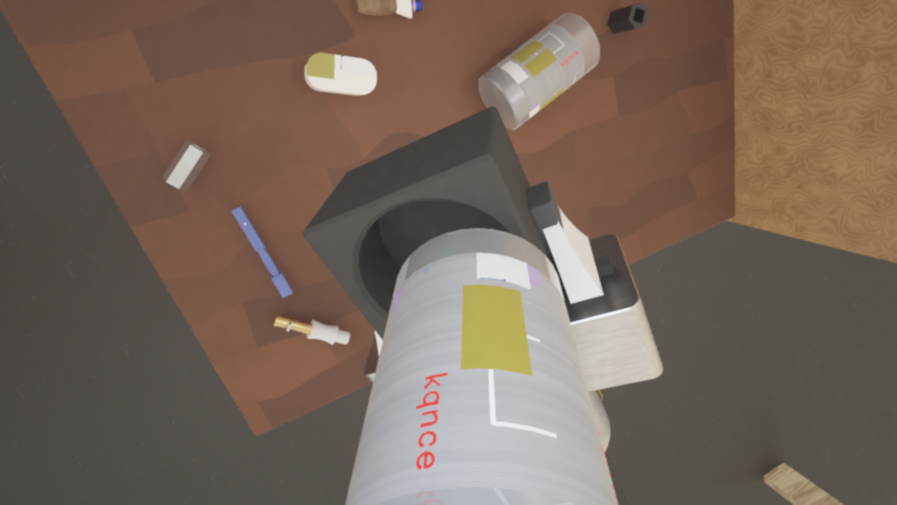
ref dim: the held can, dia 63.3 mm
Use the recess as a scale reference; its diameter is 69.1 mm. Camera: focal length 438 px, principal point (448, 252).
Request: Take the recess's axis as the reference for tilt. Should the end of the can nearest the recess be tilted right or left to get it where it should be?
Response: right
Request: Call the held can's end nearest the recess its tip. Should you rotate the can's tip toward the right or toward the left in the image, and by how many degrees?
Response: Toward the right, 4°
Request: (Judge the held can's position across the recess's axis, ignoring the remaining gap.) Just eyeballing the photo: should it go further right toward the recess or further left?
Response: It should go further left.
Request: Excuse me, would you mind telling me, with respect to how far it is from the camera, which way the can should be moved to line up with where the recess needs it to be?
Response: Farther from the camera
